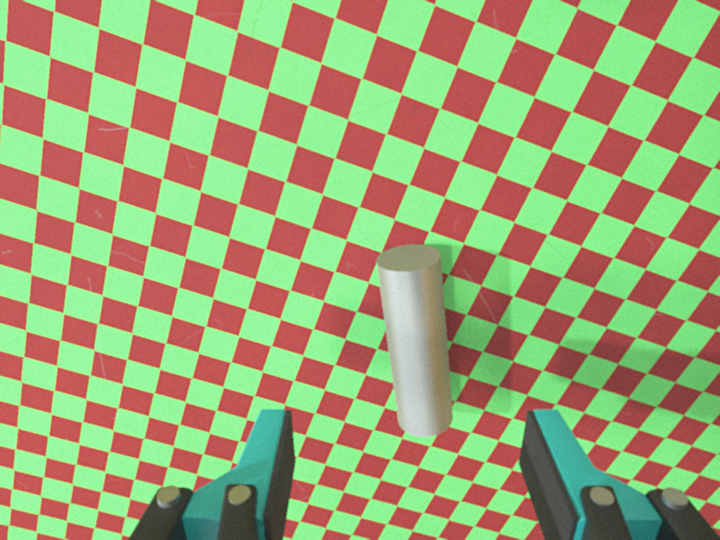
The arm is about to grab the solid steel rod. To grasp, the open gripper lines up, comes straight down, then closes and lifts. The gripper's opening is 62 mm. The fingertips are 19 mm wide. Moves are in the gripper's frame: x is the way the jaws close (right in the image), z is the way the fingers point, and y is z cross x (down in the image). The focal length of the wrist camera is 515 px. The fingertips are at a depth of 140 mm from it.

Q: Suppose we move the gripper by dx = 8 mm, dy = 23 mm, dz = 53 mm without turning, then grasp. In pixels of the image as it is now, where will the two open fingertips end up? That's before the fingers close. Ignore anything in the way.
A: (336, 383) and (498, 383)

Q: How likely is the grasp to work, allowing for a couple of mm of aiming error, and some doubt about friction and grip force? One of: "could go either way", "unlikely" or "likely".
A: likely
